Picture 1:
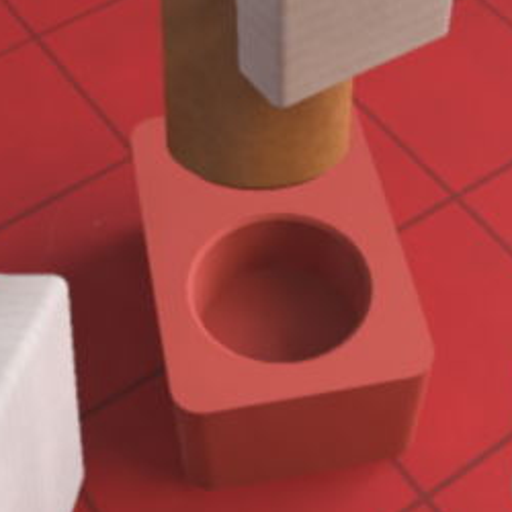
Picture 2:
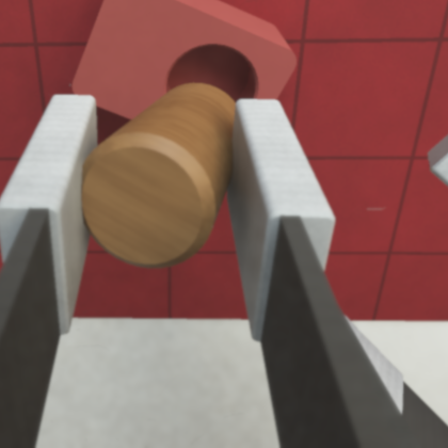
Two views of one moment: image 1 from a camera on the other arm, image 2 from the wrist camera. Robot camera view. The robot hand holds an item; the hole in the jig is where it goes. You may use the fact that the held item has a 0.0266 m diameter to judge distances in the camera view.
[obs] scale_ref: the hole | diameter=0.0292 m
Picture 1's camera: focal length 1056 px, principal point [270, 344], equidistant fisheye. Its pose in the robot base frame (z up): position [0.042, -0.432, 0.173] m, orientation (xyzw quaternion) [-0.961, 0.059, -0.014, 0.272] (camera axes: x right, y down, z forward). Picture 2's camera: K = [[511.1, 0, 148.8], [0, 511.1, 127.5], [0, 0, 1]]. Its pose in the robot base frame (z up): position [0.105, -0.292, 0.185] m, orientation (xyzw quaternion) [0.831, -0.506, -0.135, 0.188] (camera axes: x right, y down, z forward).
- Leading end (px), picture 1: [257, 150]
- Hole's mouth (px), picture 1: [279, 285]
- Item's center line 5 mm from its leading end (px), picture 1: [257, 120]
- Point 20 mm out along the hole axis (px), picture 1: [280, 209]
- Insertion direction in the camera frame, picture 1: [0.00, 0.52, 0.85]
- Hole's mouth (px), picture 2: [211, 89]
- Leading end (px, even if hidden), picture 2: [198, 128]
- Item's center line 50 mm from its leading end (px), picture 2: [146, 197]
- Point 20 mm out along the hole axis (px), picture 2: [216, 115]
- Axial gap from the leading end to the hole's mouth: 28.2 mm
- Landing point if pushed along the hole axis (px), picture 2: [193, 90]
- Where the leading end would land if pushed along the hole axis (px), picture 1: [259, 263]

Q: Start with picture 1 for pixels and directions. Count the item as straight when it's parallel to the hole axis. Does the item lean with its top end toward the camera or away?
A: away

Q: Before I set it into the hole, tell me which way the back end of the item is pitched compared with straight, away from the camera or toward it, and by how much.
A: Away from the camera by 18°

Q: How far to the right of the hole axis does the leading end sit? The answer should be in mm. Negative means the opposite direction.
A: -3.3

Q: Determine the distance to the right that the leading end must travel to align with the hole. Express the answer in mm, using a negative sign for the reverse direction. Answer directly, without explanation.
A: 3.3

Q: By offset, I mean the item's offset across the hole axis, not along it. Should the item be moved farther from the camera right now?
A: No

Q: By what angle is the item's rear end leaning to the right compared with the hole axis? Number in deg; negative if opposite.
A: 1
